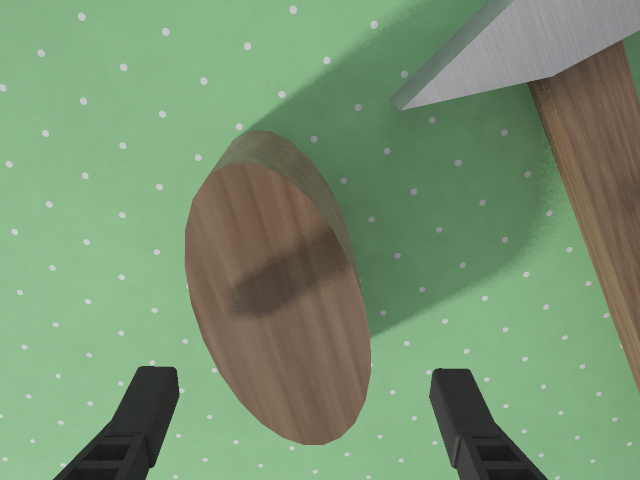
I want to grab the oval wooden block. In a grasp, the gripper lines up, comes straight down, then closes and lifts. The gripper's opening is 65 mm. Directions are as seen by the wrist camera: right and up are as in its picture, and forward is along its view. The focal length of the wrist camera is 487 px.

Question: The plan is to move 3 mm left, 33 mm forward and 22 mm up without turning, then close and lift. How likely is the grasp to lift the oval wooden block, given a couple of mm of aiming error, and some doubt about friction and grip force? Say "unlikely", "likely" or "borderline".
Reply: likely

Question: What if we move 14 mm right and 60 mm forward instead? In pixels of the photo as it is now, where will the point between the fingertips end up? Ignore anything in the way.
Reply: (346, 336)
